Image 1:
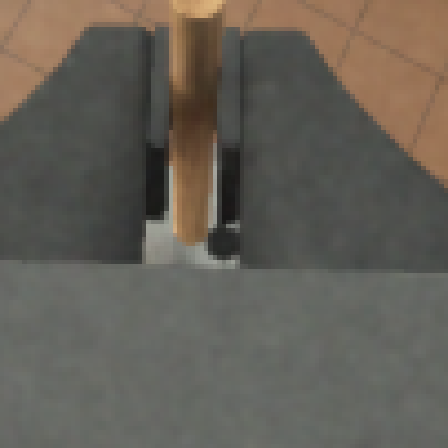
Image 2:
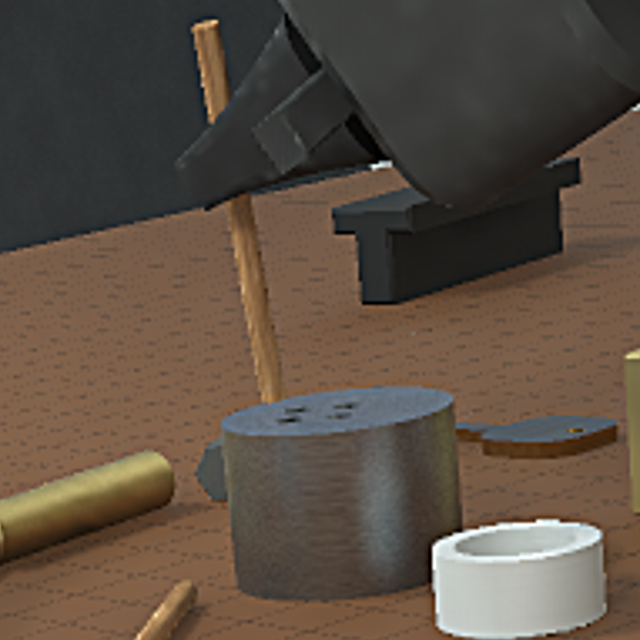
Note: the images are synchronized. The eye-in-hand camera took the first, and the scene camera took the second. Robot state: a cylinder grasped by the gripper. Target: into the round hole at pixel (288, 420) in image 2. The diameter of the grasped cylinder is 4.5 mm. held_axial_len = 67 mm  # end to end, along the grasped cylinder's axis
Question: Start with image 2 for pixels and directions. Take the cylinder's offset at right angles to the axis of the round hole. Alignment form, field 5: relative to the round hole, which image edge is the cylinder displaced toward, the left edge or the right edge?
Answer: Left edge
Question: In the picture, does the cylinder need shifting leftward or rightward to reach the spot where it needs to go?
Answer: It needs shifting rightward.
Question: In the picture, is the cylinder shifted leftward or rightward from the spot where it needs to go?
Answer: It's shifted leftward.
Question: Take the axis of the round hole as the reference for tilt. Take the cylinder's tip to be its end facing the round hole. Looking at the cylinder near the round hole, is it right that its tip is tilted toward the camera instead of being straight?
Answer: No
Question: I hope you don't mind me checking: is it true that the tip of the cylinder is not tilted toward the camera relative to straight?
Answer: Yes
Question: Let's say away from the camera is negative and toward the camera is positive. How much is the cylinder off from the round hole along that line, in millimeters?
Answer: +4.7 mm
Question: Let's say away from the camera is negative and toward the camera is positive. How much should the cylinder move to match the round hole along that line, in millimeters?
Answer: -4.7 mm
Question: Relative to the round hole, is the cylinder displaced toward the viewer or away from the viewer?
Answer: Toward the viewer
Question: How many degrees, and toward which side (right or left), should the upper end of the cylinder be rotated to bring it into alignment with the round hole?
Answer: 5° to the right
